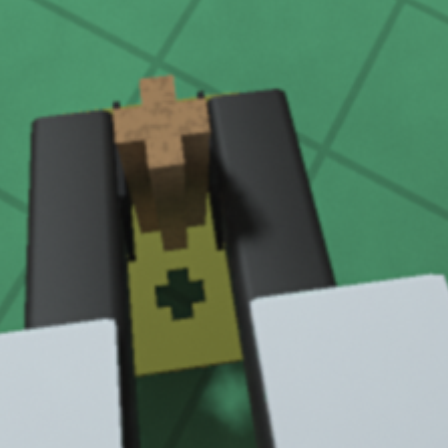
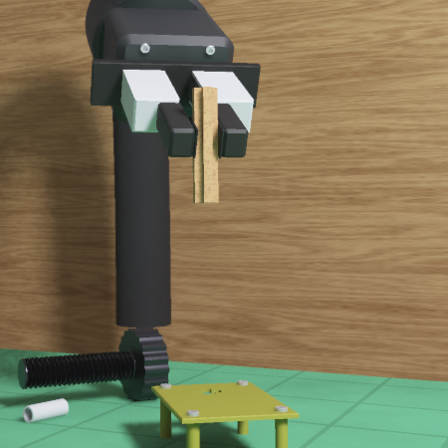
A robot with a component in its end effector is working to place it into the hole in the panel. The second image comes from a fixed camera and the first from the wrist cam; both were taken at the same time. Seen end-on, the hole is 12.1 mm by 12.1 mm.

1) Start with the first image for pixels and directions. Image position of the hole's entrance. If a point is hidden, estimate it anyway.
(180, 293)
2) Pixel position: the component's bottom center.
(172, 217)
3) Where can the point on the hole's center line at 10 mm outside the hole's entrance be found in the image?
(179, 287)
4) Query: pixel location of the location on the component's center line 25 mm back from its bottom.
(167, 178)
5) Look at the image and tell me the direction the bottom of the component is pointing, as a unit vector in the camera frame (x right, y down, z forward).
[-0.02, 0.41, 0.91]
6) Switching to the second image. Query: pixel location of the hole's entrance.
(207, 391)
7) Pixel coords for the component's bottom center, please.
(205, 202)
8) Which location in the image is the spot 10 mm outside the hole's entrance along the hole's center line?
(207, 368)
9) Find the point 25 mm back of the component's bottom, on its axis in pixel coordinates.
(205, 146)
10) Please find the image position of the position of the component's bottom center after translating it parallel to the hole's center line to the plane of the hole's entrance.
(207, 391)
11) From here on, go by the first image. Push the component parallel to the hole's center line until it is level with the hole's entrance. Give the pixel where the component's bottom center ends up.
(180, 291)
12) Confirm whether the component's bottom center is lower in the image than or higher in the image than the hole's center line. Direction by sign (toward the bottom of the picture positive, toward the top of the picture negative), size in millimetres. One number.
-0.6
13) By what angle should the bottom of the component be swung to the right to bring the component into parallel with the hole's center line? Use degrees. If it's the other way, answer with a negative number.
0
